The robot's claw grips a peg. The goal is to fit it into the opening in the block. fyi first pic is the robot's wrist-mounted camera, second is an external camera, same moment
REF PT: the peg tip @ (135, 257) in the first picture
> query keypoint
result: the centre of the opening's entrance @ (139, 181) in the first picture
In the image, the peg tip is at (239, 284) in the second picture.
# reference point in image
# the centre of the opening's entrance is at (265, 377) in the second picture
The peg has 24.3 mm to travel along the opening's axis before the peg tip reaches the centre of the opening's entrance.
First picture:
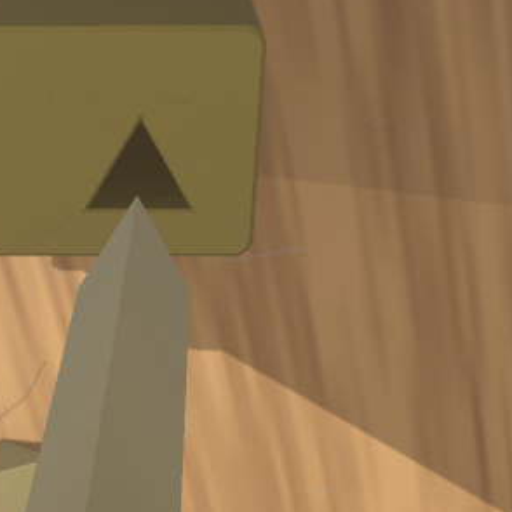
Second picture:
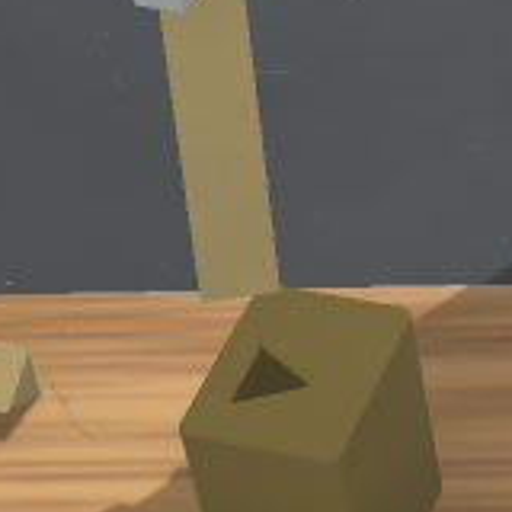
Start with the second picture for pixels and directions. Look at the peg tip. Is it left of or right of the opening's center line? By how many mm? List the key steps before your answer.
Leading end at (239, 284), opening at (265, 377)
Gap along the axis ≈ 24.3 mm
Pushed straight in, it lands at (259, 372)
Its miss has a component of 5.1 px left
Scale that way ≈ 5.3 px/mm
Offset = 5.1 / 5.3 = 1.0 mm
Answer: left, 1.0 mm
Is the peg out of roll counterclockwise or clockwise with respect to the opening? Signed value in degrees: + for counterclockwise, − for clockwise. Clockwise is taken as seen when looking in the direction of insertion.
-1
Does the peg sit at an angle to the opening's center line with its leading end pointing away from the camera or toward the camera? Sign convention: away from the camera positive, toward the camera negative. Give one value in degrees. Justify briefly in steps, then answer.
If it were straight, the peg would be seen about 46° from end-on
It's seen about 48° from end-on
Its tail end leans 48 - 46 = 2° away from the camera, so its leading end points toward the camera
Answer: -2
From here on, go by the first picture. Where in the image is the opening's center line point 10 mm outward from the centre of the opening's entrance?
(140, 205)
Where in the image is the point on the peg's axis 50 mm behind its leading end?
(109, 434)
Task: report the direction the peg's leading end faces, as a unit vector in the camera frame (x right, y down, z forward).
[0.09, -0.51, 0.85]
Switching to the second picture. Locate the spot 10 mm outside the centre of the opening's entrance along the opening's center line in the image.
(257, 341)
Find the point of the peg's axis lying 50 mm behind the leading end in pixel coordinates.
(211, 76)
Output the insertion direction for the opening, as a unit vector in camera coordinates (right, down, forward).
[0.04, 0.78, 0.63]
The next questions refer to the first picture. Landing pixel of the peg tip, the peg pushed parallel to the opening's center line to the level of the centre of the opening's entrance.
(134, 192)
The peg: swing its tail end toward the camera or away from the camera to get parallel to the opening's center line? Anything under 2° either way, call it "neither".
away
